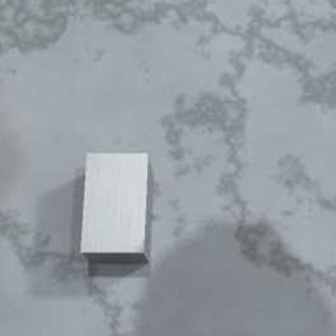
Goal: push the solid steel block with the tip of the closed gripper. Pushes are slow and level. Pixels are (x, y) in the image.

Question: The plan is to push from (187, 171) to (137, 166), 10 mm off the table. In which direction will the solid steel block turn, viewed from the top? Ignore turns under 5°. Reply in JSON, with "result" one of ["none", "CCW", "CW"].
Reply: {"result": "CCW"}
